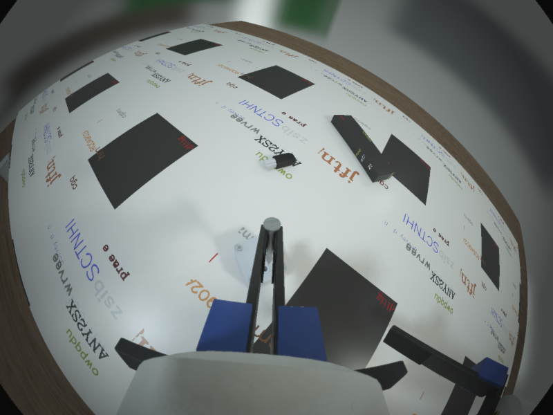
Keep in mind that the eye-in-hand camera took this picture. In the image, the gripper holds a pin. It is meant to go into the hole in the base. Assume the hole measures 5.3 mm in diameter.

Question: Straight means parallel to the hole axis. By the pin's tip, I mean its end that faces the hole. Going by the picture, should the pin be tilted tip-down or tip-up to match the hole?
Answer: tip-up
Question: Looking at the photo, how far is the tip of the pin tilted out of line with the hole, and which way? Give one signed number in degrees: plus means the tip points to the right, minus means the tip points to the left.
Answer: 7°
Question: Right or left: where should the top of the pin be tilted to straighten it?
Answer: right
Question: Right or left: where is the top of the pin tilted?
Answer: left
